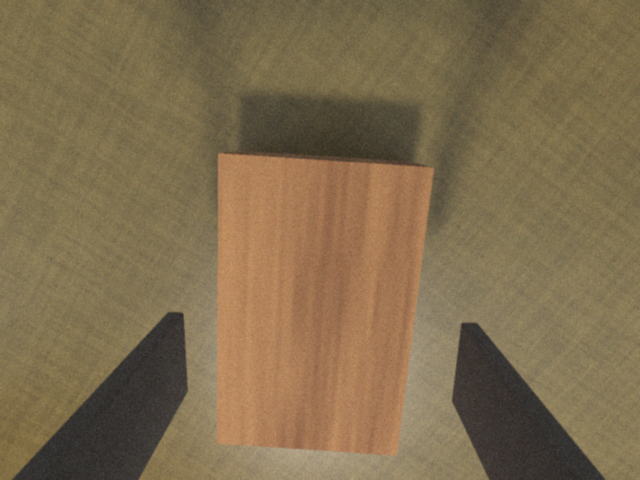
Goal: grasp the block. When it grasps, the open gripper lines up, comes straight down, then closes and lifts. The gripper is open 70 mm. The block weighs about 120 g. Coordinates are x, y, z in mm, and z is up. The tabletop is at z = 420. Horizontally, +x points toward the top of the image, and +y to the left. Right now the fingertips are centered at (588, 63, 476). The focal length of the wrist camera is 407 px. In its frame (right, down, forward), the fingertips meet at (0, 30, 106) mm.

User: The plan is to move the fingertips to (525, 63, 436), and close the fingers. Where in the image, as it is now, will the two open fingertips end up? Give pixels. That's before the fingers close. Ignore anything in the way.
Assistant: (233, 446) and (410, 453)

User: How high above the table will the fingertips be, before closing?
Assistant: 16 mm

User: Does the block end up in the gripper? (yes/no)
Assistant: no
